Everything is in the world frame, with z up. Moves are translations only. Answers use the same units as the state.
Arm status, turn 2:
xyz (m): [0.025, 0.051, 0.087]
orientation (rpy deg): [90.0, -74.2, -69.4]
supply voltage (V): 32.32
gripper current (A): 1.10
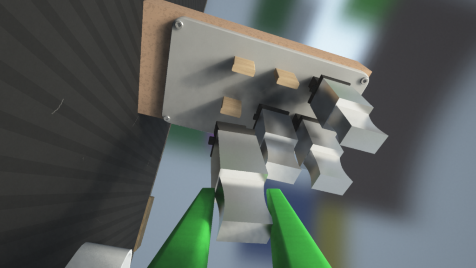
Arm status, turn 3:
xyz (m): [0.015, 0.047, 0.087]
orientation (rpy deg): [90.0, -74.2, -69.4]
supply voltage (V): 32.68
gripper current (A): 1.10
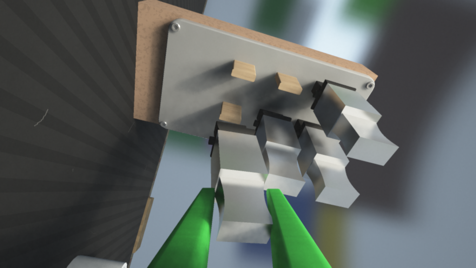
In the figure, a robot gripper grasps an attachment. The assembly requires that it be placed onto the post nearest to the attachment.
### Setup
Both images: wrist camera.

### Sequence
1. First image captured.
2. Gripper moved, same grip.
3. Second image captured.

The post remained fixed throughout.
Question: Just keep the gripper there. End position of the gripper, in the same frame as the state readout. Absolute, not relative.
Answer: [0.015, 0.047, 0.087]
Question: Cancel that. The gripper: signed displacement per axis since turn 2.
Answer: [-0.010, -0.004, 0.000]
